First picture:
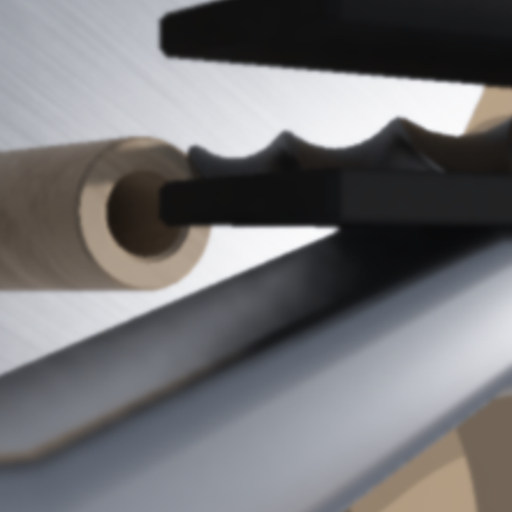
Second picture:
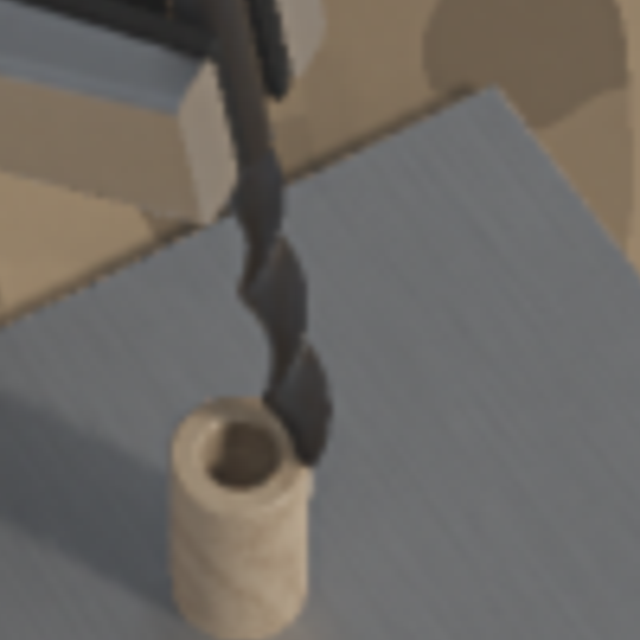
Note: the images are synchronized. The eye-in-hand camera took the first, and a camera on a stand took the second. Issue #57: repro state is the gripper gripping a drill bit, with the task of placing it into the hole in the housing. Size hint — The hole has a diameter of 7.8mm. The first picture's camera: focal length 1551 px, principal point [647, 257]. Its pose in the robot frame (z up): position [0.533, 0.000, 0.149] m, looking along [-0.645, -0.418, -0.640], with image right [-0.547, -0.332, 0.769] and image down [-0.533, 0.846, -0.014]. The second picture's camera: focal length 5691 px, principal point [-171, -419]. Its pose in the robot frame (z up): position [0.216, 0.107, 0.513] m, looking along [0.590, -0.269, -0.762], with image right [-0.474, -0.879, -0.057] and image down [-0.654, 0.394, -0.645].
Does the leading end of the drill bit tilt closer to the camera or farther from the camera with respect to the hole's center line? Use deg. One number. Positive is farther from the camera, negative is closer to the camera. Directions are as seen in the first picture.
+8.4
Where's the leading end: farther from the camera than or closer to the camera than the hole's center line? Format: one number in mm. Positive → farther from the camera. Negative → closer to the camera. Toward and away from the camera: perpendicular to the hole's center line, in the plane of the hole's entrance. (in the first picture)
+6
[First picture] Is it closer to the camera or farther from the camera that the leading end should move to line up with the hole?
Closer
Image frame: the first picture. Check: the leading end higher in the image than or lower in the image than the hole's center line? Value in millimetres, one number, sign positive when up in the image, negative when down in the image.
+3
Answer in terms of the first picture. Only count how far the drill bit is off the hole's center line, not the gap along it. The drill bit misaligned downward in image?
No
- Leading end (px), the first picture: [211, 176]
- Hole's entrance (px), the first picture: [148, 213]
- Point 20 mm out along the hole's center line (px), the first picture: [290, 205]
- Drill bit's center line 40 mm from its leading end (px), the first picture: [471, 154]
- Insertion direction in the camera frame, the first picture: [-0.77, 0.01, 0.64]
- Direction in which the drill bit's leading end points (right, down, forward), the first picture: [-0.67, 0.00, 0.74]
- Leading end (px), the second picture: [305, 441]
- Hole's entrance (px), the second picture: [238, 453]
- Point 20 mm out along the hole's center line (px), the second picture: [238, 342]
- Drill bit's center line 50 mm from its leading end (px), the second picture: [235, 130]
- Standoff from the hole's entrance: 1 mm
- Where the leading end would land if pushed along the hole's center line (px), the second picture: [305, 449]
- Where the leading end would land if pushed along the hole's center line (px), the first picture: [203, 177]
